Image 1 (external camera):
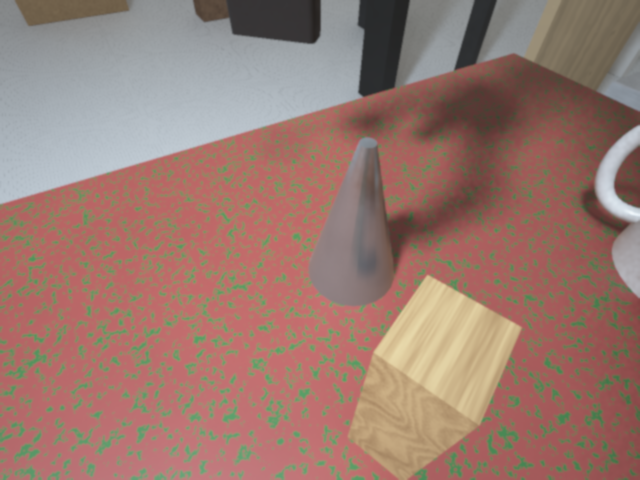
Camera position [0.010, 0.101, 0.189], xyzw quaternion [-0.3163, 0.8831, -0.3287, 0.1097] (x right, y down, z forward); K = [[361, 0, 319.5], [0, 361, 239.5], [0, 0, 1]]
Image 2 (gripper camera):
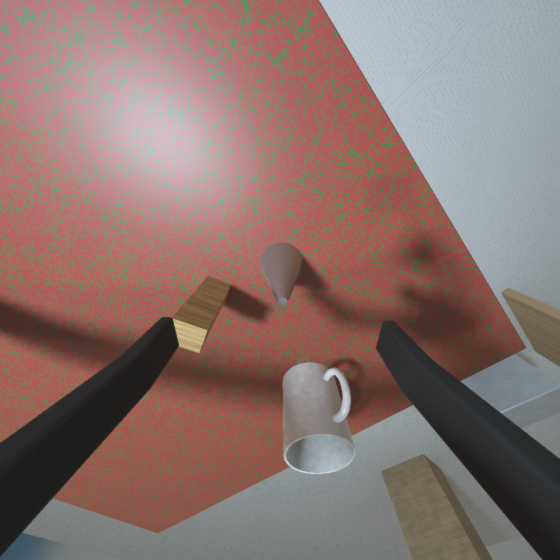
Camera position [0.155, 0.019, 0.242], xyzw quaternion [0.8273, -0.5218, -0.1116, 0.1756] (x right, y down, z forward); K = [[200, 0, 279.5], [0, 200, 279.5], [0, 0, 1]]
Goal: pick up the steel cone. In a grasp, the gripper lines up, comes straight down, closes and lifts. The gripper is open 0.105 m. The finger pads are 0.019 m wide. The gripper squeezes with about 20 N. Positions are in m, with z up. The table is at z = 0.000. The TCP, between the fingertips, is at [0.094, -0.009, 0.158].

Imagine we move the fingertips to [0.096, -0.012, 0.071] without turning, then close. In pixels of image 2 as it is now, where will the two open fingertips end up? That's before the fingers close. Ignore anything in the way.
[225, 270] and [340, 272]

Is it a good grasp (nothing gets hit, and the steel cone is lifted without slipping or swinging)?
No.

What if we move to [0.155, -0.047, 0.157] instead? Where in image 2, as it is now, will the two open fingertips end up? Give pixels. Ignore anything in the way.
[296, 259] and [531, 263]

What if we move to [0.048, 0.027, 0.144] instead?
[112, 350] and [277, 353]

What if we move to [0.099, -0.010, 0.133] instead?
[198, 299] and [366, 302]

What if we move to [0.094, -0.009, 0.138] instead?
[191, 311] and [364, 314]
